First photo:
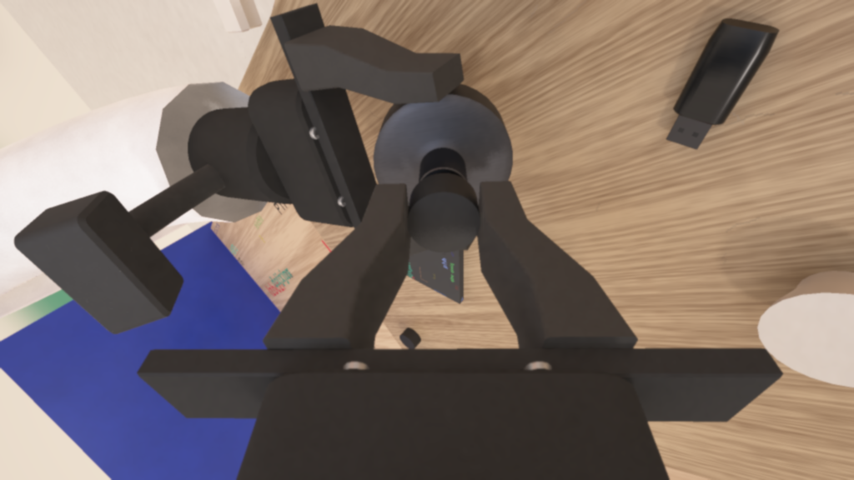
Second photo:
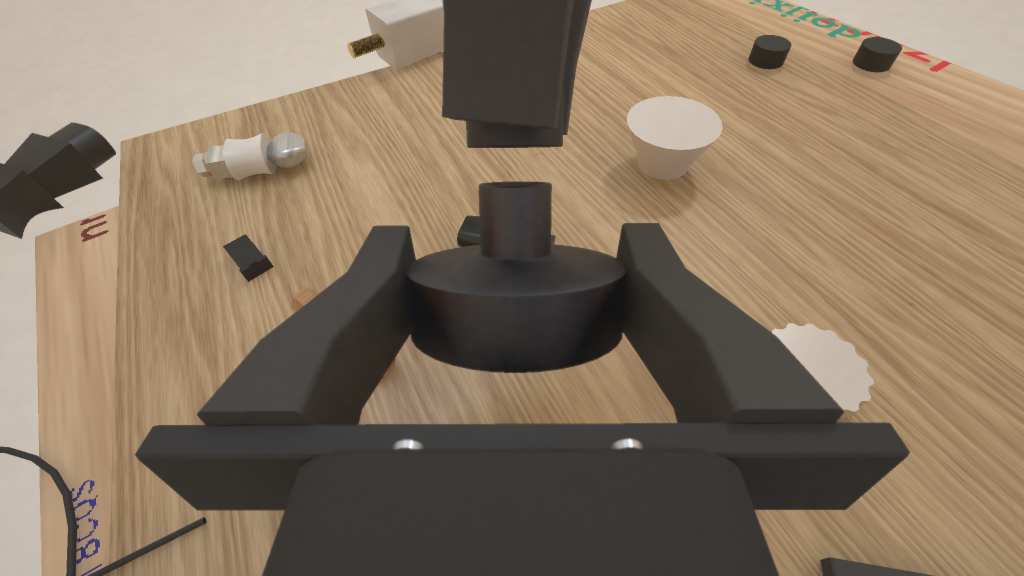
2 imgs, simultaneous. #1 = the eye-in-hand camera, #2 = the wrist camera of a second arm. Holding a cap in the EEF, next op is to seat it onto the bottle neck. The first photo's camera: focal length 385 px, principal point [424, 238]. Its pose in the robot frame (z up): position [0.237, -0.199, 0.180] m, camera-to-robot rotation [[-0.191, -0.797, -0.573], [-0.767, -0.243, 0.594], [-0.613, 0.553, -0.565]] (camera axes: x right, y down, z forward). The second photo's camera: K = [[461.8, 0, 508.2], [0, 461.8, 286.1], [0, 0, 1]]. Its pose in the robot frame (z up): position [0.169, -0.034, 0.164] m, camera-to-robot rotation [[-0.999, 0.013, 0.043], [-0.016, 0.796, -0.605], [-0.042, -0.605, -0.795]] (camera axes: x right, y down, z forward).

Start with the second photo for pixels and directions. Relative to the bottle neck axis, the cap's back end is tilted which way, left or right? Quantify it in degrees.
0.0°

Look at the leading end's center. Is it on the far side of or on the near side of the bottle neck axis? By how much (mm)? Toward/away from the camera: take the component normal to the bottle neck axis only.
0.0 mm
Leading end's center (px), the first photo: [443, 203]
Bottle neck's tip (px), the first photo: [443, 190]
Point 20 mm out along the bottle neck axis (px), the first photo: [443, 223]
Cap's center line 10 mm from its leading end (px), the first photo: [443, 220]
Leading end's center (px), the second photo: [514, 147]
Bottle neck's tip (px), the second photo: [515, 183]
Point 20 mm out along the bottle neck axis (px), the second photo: [514, 93]
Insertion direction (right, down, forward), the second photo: [0.01, 0.96, 0.28]
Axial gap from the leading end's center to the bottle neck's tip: 8.3 mm
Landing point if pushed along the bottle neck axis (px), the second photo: [515, 183]
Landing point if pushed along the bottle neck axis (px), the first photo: [443, 190]
